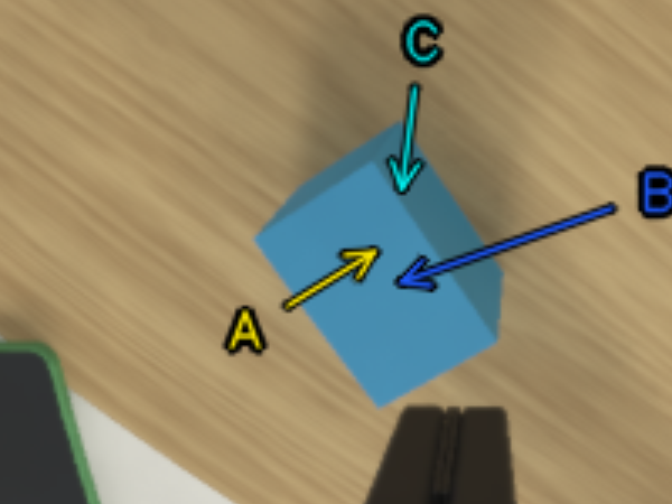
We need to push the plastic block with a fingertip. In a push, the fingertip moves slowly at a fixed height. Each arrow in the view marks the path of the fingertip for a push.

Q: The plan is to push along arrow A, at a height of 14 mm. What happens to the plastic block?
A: It slides along with almost no turn.
